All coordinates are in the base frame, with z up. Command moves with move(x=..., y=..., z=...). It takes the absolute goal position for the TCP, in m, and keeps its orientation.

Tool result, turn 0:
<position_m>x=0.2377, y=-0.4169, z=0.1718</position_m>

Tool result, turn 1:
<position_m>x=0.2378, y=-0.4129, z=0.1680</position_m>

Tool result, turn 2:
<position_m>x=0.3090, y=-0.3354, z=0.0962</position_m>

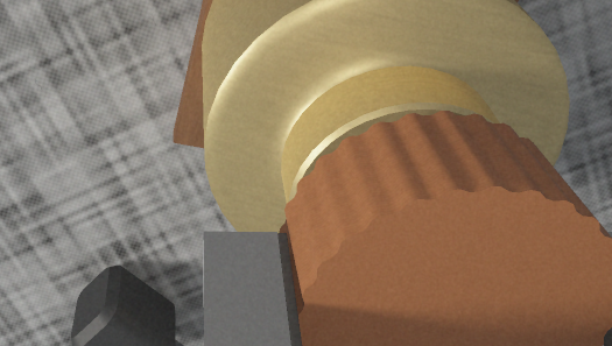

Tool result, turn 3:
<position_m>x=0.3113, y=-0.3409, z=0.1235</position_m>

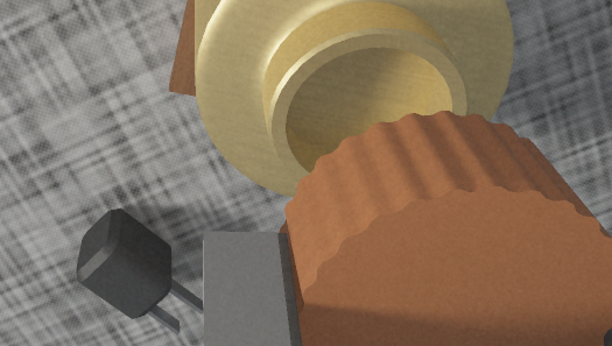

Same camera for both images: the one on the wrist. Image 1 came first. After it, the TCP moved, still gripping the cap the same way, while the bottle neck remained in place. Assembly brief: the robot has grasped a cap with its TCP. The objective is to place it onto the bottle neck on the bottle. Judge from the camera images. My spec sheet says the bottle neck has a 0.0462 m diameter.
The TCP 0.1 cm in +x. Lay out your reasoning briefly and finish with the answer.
Now at x=0.3113, y=-0.3409, z=0.1235
Move by x=0.0010, y=0.0000, z=0.0000
x: 0.3113 + 0.0010 = 0.3123
y: -0.3409 + 0.0000 = -0.3409
z: 0.1235 + 0.0000 = 0.1235
Final answer: move(x=0.3123, y=-0.3409, z=0.1235)

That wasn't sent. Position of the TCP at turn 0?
x=0.2377, y=-0.4169, z=0.1718

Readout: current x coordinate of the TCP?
0.3113 m
